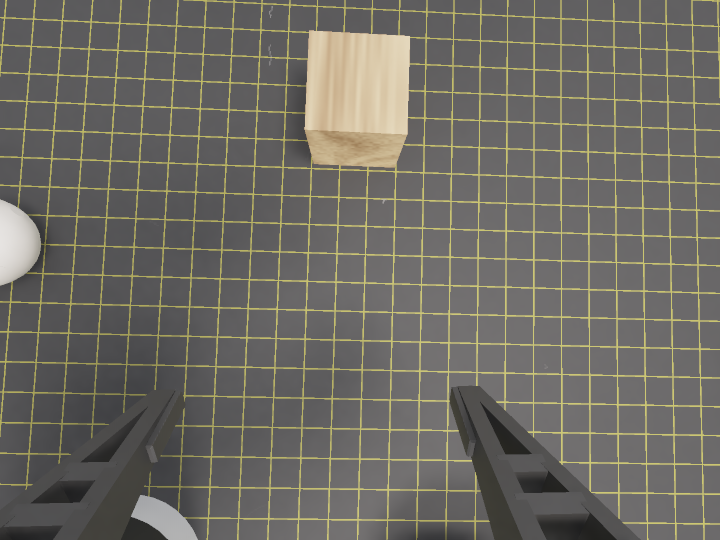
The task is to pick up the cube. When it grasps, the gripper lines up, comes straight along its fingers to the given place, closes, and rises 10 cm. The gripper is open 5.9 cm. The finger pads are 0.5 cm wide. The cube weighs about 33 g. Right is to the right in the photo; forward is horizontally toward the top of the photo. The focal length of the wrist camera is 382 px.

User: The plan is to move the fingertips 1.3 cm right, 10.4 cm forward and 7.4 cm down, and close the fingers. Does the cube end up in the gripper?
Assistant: Yes.
